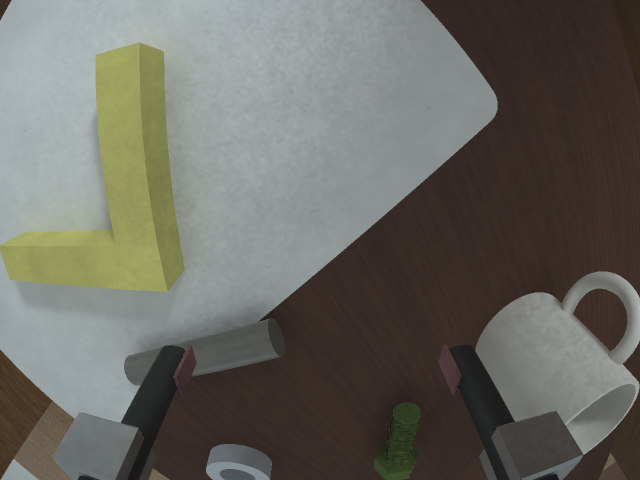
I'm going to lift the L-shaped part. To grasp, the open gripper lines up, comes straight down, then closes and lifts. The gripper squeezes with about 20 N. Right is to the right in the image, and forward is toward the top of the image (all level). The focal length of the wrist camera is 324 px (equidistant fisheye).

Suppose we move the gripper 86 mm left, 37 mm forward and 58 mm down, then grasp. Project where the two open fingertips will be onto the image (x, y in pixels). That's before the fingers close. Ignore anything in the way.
(84, 216) and (233, 212)

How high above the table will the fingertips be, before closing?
5 mm

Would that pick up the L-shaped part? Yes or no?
Yes

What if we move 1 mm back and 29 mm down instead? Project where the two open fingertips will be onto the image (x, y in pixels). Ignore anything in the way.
(215, 314) and (419, 313)

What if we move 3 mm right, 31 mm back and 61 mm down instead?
(241, 326) and (402, 325)

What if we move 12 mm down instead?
(203, 334) and (431, 334)

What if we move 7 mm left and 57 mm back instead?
(209, 438) and (400, 440)

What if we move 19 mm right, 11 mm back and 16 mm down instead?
(253, 353) and (463, 346)

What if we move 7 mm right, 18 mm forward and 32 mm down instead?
(225, 273) and (439, 272)

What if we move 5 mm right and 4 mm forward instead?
(205, 346) and (455, 343)

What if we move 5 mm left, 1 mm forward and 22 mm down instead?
(197, 319) and (413, 320)
